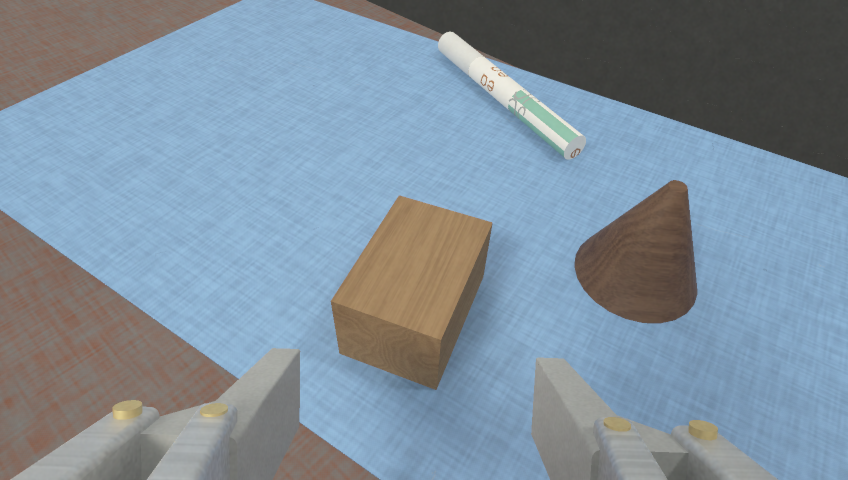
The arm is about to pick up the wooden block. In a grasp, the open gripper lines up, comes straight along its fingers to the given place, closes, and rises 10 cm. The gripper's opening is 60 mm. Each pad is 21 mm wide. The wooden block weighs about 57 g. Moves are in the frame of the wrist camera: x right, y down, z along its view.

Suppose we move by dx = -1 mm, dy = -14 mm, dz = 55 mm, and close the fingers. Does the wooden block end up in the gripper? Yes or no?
No

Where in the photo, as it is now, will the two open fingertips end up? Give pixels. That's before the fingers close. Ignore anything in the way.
[332, 305] and [499, 311]
